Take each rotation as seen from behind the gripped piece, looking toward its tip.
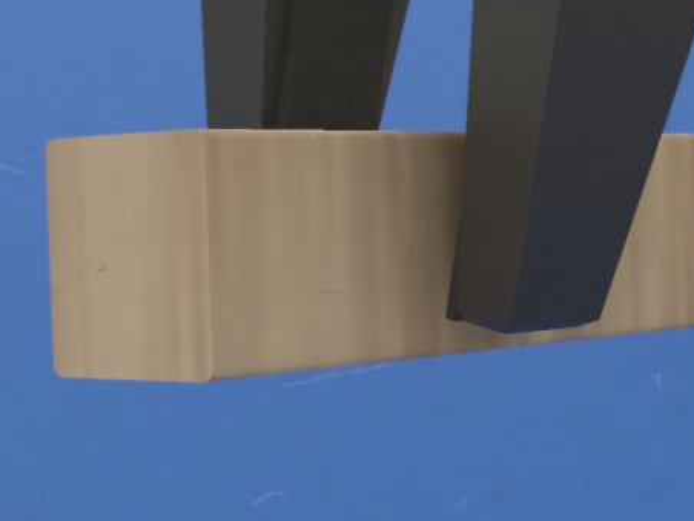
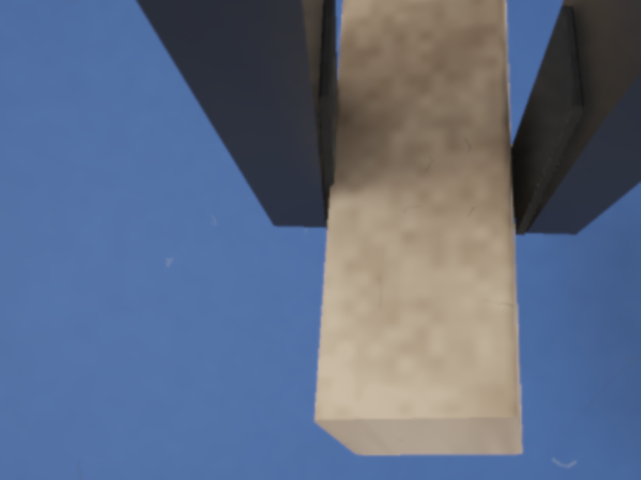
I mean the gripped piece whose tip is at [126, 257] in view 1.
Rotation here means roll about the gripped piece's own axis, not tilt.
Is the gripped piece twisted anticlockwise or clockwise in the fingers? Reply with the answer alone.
Clockwise
